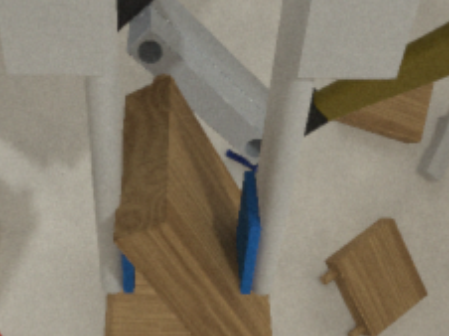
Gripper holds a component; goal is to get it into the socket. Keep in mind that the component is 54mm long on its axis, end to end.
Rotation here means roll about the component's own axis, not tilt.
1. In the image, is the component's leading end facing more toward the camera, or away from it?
Away
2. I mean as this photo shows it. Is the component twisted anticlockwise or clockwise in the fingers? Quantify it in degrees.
Anticlockwise, 29°
